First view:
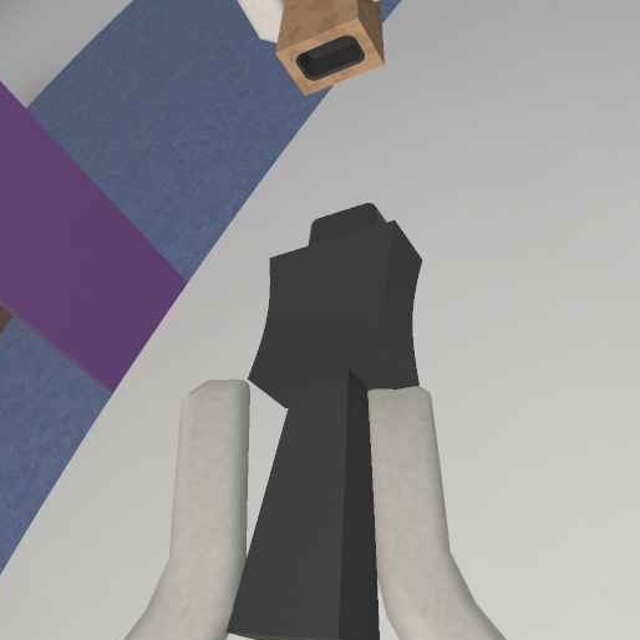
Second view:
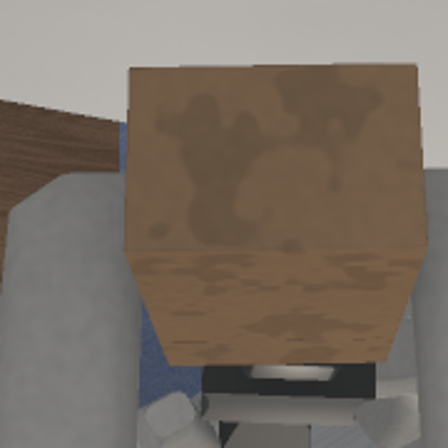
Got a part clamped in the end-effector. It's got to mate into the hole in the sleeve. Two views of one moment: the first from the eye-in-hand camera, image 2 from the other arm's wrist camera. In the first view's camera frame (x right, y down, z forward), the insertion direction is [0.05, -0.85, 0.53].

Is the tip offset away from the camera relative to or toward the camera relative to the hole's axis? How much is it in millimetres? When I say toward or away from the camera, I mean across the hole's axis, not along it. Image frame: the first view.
Away, 2 mm
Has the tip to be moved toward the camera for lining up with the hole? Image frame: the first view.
Yes
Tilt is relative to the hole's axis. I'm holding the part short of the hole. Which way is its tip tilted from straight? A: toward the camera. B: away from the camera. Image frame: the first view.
A
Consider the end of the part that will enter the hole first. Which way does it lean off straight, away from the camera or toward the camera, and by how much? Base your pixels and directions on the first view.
Toward the camera, 2°
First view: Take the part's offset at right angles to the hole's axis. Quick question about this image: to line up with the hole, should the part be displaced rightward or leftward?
It should be displaced leftward.
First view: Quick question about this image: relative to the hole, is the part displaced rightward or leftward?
It's displaced rightward.
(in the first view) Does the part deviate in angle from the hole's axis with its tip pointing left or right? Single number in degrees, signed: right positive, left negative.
3
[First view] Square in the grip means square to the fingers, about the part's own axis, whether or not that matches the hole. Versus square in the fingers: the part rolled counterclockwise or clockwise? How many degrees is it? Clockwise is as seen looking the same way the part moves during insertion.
Counterclockwise, 31°
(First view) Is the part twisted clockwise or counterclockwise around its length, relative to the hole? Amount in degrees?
Counterclockwise, 2°
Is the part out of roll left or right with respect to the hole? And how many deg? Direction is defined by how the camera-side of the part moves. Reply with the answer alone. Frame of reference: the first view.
Left, 2°
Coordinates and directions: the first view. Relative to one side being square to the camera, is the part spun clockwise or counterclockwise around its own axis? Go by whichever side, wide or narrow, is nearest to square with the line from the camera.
Counterclockwise
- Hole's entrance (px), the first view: (330, 58)
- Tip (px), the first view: (348, 221)
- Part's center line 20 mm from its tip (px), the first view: (332, 377)
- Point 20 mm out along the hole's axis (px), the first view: (325, 146)
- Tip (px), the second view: (294, 344)
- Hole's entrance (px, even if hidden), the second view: (276, 295)
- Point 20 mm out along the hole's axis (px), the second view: (277, 362)
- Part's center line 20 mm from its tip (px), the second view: (279, 388)
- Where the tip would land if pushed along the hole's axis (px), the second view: (299, 237)
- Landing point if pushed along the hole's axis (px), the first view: (350, 73)
